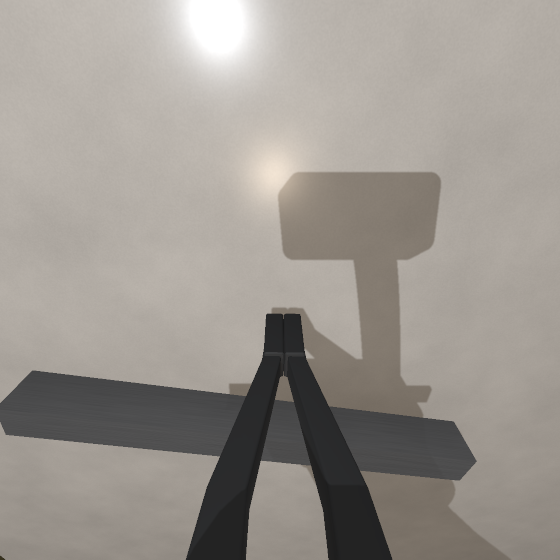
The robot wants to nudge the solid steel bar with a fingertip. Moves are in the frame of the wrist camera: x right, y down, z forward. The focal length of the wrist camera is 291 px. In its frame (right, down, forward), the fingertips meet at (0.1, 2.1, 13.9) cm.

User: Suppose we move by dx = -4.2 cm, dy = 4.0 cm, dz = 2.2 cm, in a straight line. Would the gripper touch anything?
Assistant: No.
